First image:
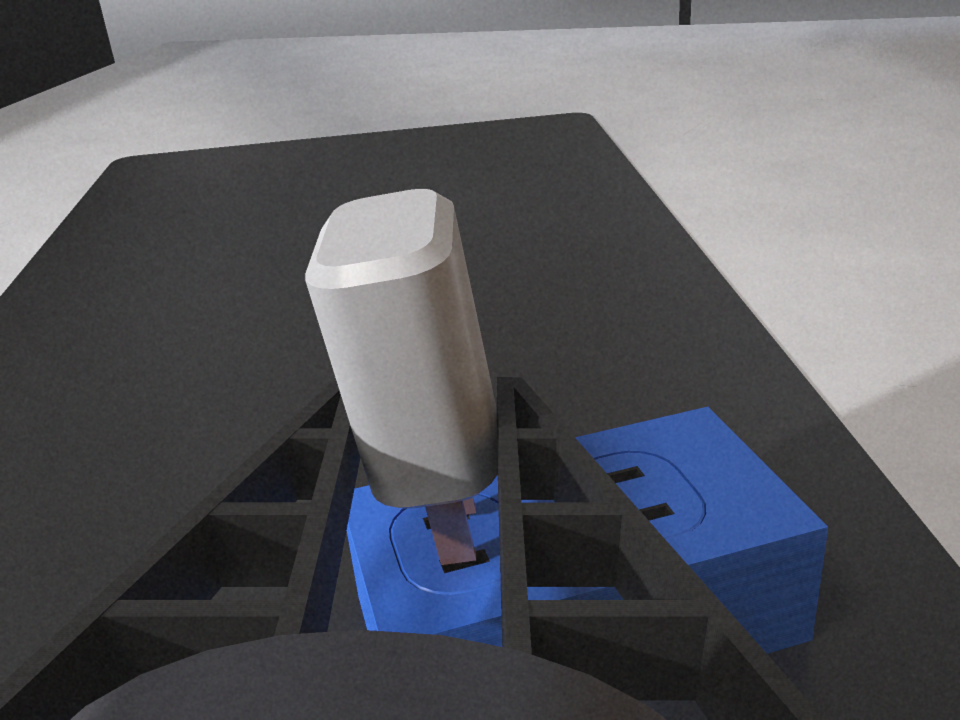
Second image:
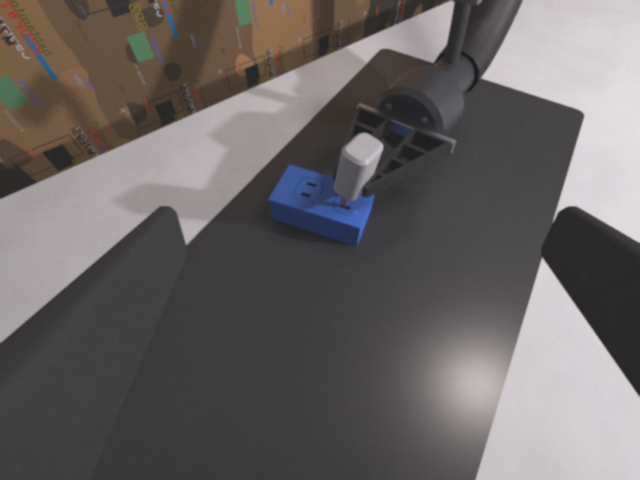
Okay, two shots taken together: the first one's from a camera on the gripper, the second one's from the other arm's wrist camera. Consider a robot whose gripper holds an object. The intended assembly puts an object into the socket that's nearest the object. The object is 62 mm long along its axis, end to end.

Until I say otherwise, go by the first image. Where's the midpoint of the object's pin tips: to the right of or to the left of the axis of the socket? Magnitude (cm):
0.1 cm right
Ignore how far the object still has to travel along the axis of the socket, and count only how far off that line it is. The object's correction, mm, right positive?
-1 mm
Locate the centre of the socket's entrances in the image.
(455, 539)
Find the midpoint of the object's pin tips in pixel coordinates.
(459, 537)
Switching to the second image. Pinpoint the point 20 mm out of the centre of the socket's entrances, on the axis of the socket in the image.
(349, 185)
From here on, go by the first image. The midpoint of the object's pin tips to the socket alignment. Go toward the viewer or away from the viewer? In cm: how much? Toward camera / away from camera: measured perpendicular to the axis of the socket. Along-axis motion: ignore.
0.0 cm
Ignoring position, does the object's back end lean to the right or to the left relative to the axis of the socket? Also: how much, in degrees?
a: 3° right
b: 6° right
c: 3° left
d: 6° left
d
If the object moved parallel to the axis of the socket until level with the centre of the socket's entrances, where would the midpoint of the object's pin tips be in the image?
(459, 539)
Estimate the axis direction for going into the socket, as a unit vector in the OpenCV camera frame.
[0.07, 0.87, 0.49]
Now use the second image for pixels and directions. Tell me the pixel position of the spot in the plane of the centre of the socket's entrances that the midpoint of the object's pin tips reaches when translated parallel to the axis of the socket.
(347, 200)
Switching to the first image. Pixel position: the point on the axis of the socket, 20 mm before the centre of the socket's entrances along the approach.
(445, 449)
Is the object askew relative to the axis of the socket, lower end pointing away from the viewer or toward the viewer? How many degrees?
1° away
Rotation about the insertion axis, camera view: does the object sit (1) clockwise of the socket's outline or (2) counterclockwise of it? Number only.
1
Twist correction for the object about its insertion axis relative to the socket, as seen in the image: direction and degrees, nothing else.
counterclockwise 17°
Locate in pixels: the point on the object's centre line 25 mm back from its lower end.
(431, 427)
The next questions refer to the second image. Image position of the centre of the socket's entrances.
(347, 201)
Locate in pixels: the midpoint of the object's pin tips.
(347, 200)
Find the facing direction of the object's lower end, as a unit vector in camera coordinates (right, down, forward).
[-0.12, 0.51, 0.85]
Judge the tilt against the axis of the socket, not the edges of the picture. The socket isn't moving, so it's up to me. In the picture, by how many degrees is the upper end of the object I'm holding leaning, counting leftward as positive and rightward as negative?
-6°
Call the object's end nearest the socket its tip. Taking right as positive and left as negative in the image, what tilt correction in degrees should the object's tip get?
6°
